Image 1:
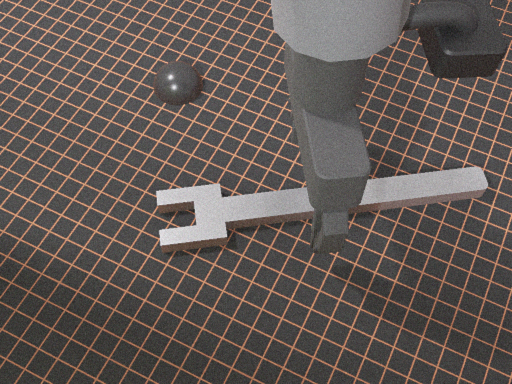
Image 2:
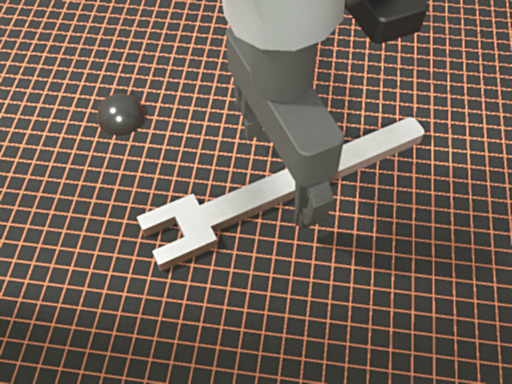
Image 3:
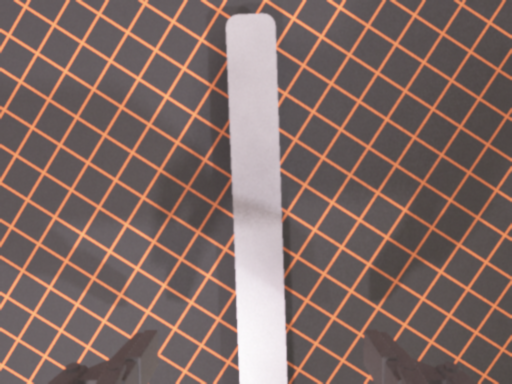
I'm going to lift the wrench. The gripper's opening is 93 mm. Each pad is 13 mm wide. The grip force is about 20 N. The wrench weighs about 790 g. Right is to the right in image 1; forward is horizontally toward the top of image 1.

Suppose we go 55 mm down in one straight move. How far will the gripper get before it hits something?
About 28 mm
